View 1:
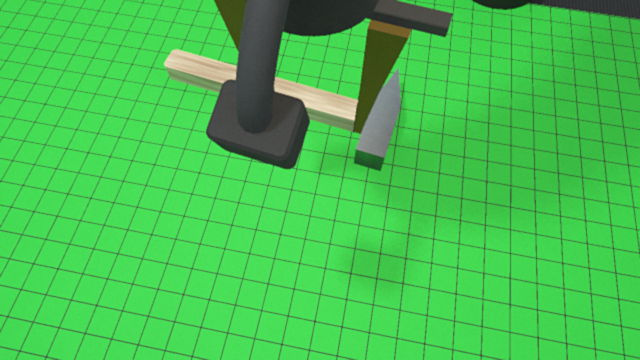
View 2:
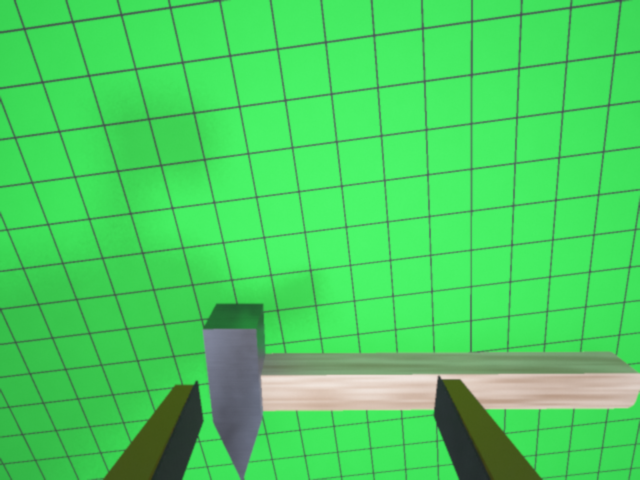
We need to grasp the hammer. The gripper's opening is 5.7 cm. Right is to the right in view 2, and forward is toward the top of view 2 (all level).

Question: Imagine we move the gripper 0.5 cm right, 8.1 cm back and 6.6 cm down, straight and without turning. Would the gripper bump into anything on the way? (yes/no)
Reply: no

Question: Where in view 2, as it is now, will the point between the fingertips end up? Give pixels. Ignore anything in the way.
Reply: [328, 435]

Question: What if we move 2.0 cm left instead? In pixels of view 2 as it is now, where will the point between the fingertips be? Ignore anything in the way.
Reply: [237, 399]
